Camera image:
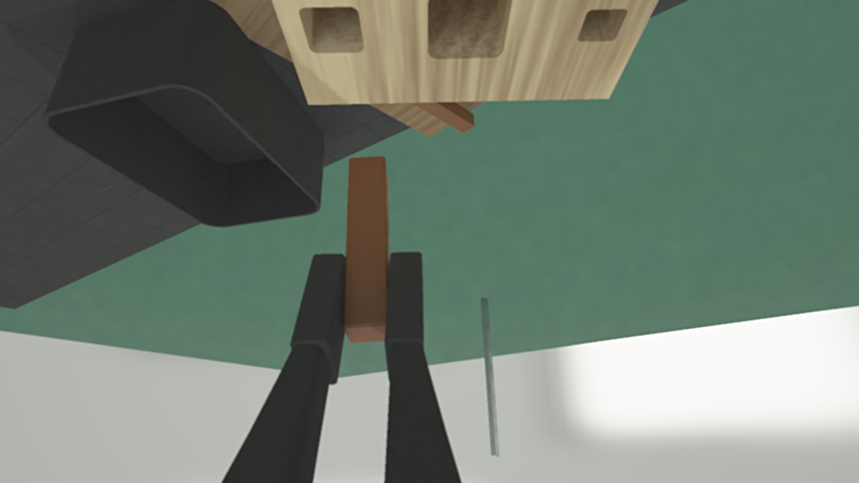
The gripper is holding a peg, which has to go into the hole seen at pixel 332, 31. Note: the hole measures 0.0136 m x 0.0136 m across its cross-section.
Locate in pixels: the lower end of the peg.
[368, 167]

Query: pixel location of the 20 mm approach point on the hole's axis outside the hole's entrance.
[327, 98]

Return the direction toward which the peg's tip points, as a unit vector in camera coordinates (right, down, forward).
[-0.07, -0.84, 0.54]

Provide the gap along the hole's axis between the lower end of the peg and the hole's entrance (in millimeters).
5 mm

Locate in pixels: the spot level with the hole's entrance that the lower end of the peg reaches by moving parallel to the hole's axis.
[369, 156]

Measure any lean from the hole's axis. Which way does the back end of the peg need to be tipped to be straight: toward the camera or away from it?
The back end needs to be tipped away from the camera.

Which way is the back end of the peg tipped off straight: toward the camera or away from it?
The back end is tipped toward the camera.

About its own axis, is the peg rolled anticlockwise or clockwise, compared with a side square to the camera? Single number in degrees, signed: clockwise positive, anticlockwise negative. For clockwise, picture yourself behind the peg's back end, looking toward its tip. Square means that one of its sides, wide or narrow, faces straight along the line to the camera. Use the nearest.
-7

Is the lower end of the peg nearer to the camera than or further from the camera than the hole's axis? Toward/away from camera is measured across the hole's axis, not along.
further

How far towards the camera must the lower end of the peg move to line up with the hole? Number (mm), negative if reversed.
52
